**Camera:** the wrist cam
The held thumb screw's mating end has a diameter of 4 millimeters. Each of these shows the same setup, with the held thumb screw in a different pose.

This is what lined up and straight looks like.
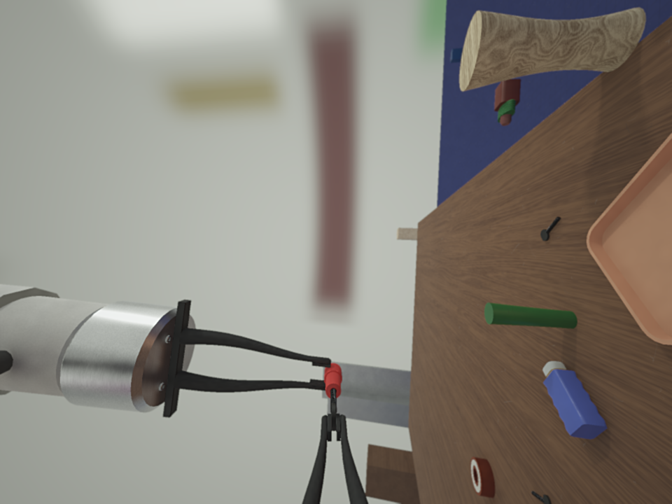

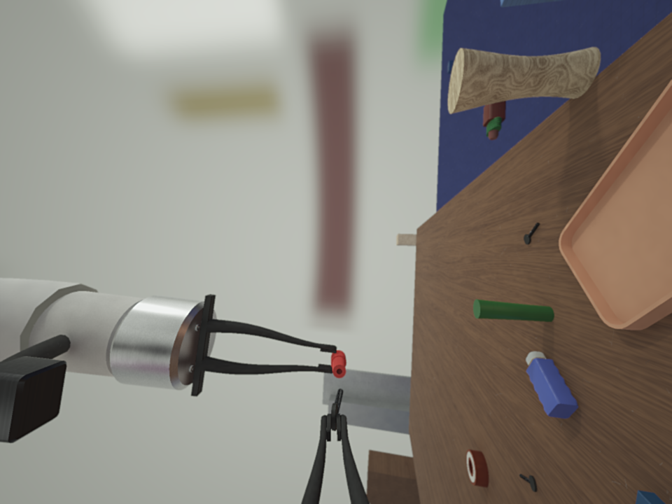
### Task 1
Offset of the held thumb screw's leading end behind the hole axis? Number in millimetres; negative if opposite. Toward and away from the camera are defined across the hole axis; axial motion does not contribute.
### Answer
0.3
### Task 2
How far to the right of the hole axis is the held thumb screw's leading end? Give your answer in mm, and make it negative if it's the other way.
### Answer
-0.1
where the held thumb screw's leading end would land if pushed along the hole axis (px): (339, 371)
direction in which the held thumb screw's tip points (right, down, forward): [0.15, 0.00, 0.99]
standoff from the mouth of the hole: 29.8 mm

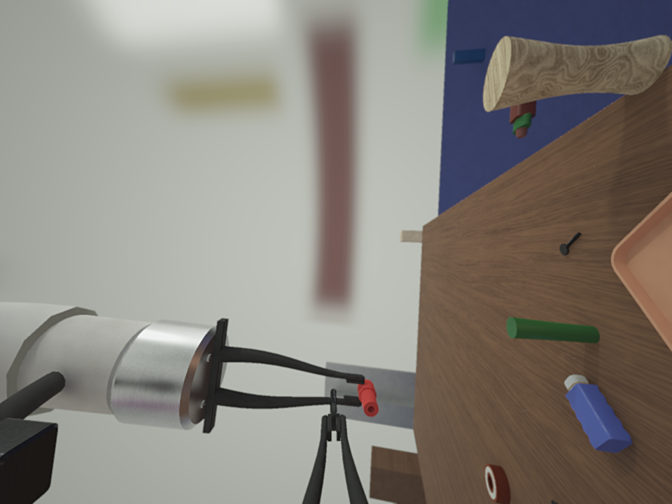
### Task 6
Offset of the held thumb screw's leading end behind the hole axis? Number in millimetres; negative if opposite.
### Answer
-19.3
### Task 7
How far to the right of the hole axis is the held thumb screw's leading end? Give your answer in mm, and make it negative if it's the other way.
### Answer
-24.0
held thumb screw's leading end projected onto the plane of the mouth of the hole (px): (333, 387)
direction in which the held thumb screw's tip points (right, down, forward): [-0.02, 0.00, 1.00]
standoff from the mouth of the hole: 5.3 mm
